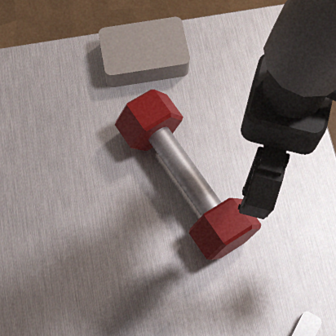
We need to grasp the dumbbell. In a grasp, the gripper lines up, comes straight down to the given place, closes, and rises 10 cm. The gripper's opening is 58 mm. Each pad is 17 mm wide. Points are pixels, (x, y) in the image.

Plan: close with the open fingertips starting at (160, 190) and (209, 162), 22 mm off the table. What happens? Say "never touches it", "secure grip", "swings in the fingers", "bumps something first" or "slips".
secure grip
